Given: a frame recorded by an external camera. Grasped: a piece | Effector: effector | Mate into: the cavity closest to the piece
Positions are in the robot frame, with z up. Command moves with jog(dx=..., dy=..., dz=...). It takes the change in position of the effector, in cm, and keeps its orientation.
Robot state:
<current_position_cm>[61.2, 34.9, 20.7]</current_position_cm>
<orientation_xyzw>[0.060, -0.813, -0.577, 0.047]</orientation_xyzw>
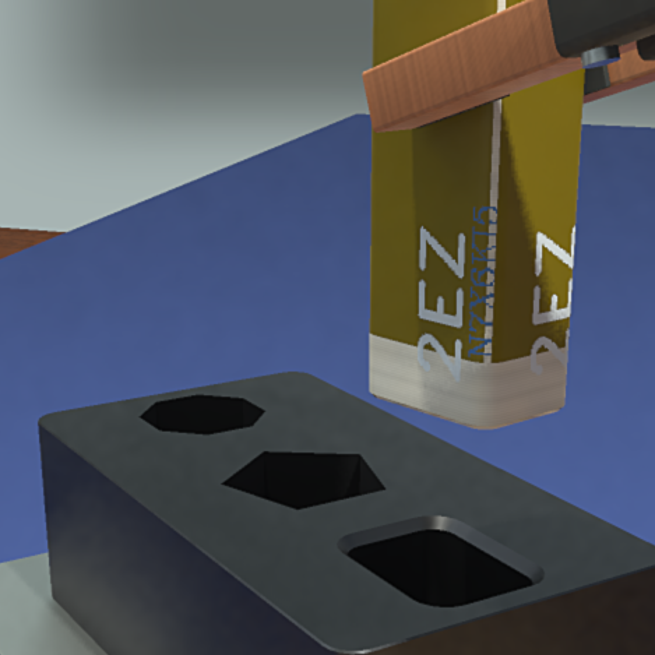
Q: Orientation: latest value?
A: [0.060, -0.813, -0.577, 0.047]
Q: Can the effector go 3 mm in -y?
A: jog(dx=0.0, dy=-0.3, dz=0.0)
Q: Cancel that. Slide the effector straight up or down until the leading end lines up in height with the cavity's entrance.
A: jog(dx=0.0, dy=0.0, dz=-3.2)
